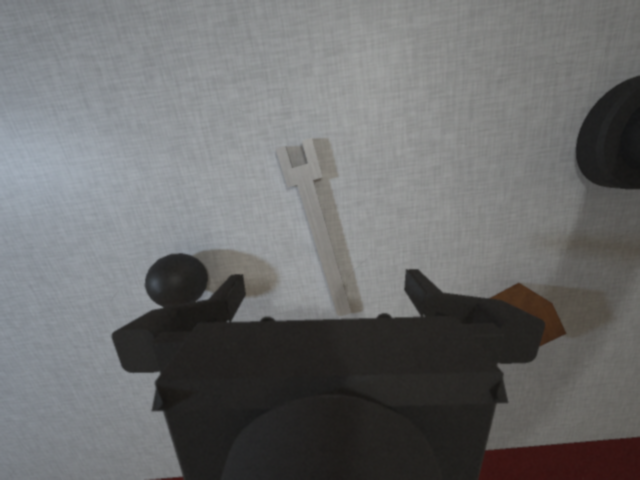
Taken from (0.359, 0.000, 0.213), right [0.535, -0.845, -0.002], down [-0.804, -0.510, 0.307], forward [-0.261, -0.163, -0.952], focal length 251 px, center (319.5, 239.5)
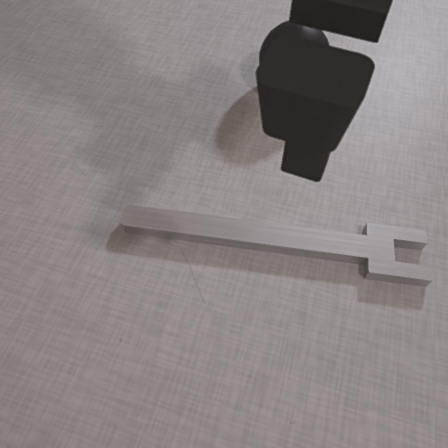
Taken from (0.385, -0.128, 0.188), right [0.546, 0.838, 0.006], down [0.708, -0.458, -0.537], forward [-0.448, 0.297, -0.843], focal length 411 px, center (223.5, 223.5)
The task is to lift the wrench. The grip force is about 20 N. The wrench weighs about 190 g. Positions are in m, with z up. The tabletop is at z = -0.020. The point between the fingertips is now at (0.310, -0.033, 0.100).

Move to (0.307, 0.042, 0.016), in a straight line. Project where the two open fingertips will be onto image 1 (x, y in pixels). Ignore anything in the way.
(188, 190) and (291, 186)

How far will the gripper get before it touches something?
All the way

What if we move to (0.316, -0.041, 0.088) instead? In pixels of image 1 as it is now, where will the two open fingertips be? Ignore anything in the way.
(268, 274) and (415, 269)

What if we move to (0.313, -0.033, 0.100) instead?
(247, 280) and (407, 276)

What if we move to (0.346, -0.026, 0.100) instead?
(267, 219) and (442, 213)

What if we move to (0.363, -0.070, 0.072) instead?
(358, 223) and (497, 218)
